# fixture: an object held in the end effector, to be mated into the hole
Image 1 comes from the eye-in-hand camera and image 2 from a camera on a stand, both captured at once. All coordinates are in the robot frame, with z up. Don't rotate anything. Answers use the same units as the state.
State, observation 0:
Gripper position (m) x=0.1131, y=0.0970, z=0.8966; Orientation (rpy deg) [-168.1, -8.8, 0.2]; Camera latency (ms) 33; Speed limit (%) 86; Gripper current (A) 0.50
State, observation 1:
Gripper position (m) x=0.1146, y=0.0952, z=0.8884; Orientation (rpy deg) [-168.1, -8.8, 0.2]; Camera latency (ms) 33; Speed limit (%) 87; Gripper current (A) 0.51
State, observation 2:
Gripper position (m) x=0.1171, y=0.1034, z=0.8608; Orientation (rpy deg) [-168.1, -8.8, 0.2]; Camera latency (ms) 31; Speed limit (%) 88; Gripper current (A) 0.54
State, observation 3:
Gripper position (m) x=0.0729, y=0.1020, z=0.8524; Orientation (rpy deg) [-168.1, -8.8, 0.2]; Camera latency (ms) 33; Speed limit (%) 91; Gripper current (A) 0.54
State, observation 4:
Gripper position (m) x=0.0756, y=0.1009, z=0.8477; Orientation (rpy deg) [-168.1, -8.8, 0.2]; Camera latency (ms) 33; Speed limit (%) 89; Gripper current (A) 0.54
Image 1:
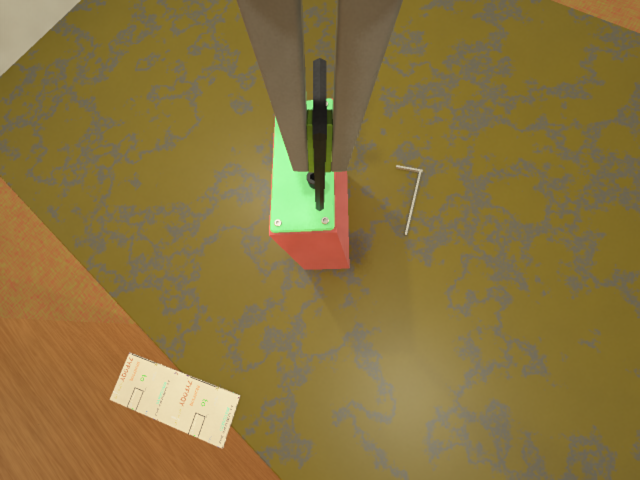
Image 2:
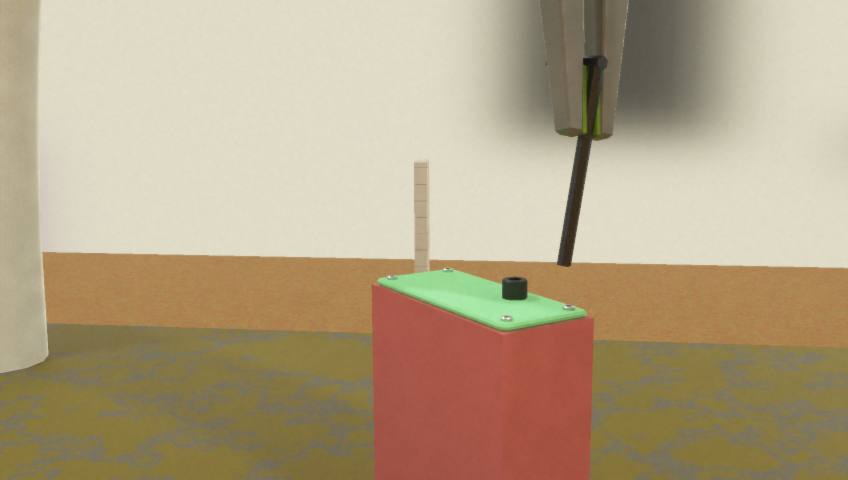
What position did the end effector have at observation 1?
x=0.1146, y=0.0952, z=0.8884

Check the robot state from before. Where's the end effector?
x=0.0756, y=0.1009, z=0.8477

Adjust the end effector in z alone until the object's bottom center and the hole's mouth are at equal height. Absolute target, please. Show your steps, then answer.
Now at x=0.0756, y=0.1009, z=0.8477
Move by x=0.0000, y=0.0000, z=-0.0088
x: 0.0756 + 0.0000 = 0.0756
y: 0.1009 + 0.0000 = 0.1009
z: 0.8477 - 0.0088 = 0.8389
Answer: x=0.0756, y=0.1009, z=0.8389

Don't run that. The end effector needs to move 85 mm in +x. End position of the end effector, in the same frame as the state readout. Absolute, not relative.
x=0.1606, y=0.1009, z=0.8477
